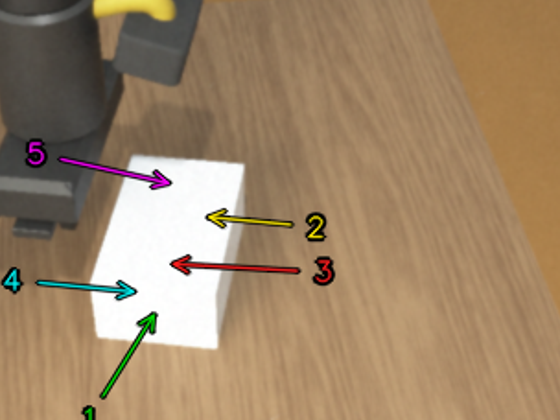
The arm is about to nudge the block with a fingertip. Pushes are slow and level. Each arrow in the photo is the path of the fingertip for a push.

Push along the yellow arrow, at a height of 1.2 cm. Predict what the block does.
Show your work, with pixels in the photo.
The push goes from [291, 224] to [209, 217].
In the photo, it goes mostly left.
The center of mass is at [173, 248]. Projected to the push's height, it's at [173, 258].
The push's line passes above the center of mass.
Pushing left, above the center of mass, turns it counterclockwise.
Answer: It slides, and turns counterclockwise by about 15° (seen from above).
